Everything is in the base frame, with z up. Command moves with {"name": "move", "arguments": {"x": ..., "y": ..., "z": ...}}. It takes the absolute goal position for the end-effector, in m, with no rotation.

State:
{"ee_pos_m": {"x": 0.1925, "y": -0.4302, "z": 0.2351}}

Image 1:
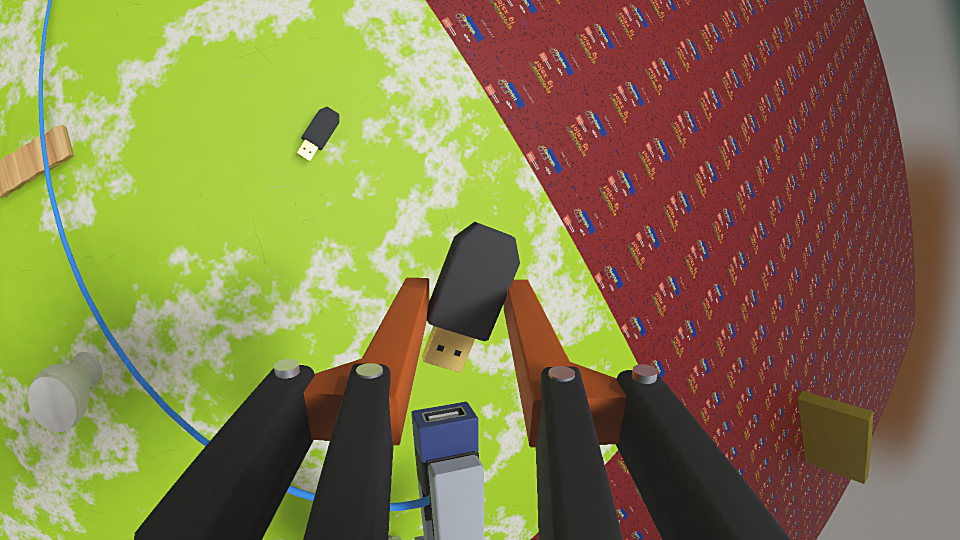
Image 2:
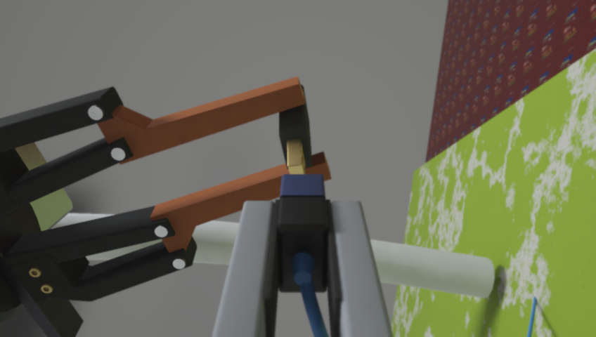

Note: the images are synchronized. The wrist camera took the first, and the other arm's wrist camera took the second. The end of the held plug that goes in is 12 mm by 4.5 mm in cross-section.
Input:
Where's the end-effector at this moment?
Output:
{"x": 0.1925, "y": -0.4302, "z": 0.2351}
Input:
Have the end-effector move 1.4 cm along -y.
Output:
{"name": "move", "arguments": {"x": 0.1925, "y": -0.4442, "z": 0.2351}}
